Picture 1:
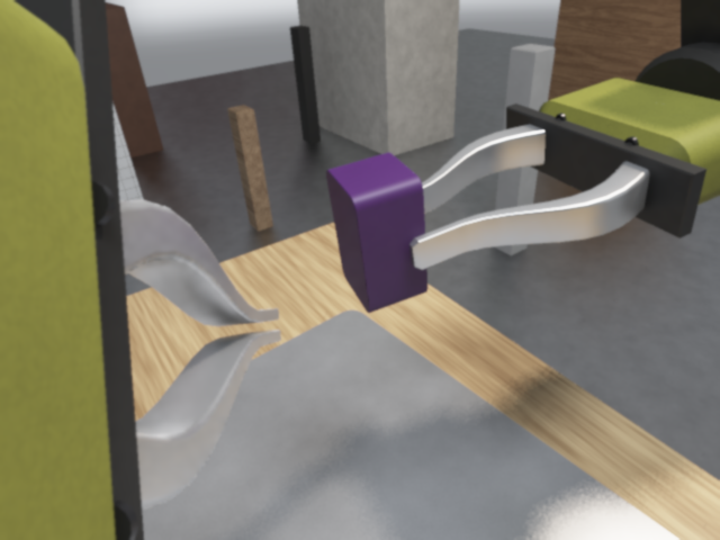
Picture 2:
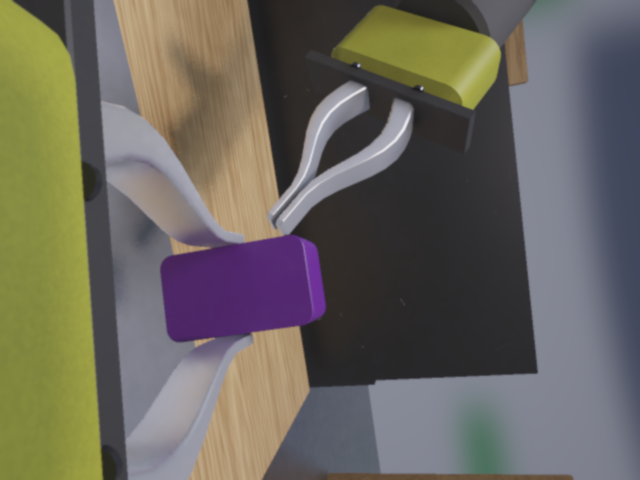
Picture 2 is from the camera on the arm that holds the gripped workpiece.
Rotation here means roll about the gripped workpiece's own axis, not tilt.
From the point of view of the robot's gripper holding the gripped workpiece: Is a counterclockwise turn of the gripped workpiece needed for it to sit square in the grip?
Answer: No
